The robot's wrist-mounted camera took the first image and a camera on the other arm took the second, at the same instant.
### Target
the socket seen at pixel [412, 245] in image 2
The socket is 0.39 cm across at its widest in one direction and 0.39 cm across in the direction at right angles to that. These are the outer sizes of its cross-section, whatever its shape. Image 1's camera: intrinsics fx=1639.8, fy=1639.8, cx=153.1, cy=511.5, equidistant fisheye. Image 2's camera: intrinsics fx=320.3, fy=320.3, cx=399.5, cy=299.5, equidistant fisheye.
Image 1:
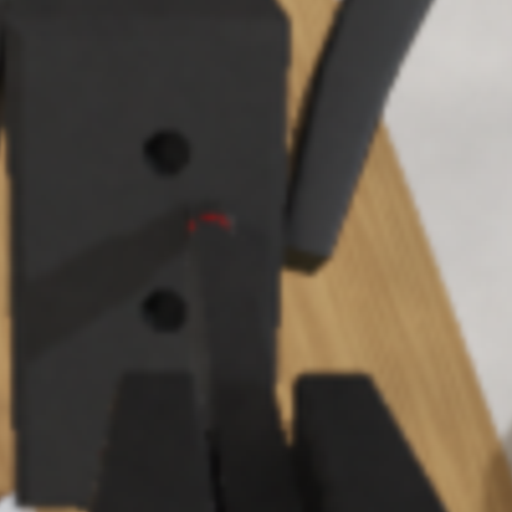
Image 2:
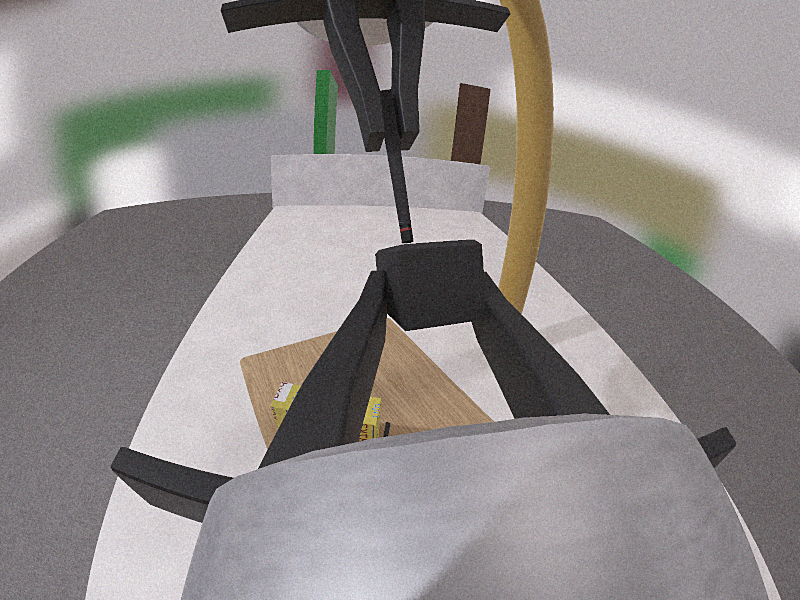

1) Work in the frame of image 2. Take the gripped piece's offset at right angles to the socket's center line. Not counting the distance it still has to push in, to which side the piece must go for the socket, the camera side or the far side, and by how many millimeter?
To the far side, 9 mm.
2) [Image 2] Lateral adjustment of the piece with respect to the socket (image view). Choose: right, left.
Right
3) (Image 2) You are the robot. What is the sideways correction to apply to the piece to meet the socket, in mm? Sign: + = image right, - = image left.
+1 mm
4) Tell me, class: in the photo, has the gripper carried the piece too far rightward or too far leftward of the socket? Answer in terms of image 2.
It has carried it too far leftward.
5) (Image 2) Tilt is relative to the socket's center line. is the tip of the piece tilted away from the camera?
no
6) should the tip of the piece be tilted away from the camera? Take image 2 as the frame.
yes
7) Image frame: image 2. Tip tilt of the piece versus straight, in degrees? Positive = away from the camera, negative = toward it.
-10°
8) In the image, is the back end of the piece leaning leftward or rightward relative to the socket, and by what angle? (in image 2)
Leftward, 3°
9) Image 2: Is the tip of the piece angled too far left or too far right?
Too far right
